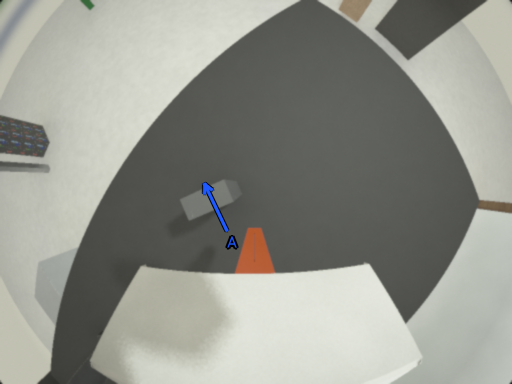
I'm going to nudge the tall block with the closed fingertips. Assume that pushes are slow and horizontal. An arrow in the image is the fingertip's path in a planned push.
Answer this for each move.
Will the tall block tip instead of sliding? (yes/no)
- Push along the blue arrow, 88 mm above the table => yes
